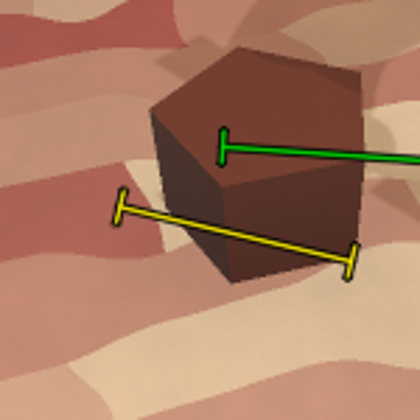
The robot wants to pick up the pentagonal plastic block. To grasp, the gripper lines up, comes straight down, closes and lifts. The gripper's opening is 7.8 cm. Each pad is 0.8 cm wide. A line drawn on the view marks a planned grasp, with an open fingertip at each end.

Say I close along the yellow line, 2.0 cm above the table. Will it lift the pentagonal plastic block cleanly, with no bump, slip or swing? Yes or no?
No
